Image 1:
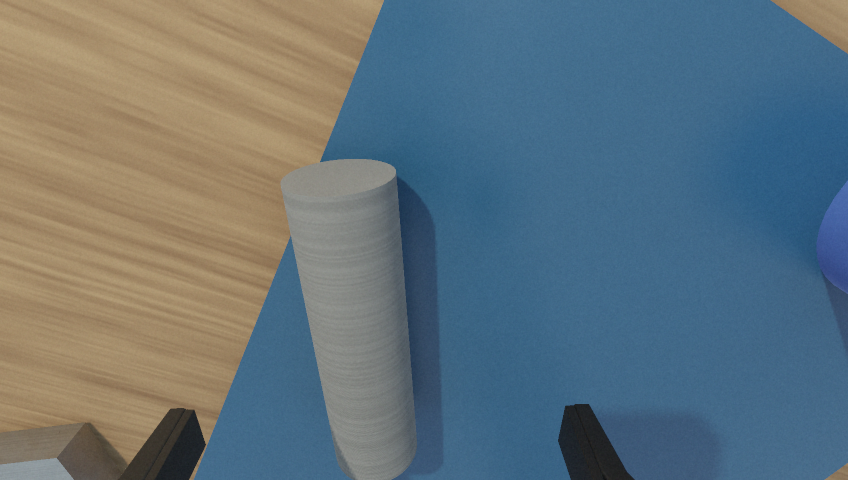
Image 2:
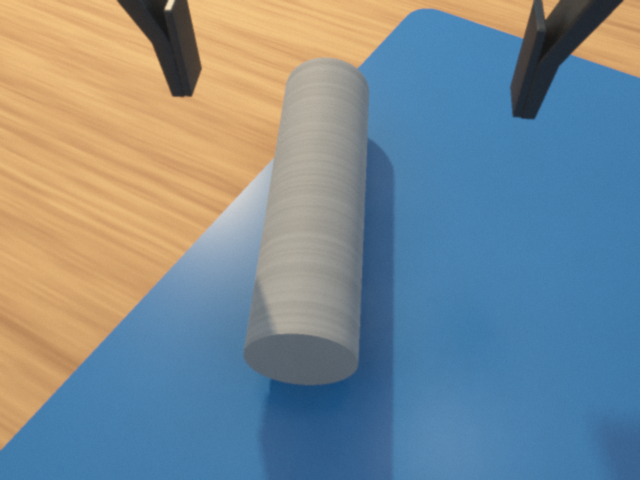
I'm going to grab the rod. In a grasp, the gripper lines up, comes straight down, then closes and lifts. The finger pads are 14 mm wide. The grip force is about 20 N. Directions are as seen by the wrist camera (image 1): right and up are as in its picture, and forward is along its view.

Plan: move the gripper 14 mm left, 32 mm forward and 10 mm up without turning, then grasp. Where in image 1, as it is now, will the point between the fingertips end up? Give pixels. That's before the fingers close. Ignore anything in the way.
[350, 358]

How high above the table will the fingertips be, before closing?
33 mm

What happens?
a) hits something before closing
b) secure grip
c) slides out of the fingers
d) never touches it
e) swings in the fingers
c
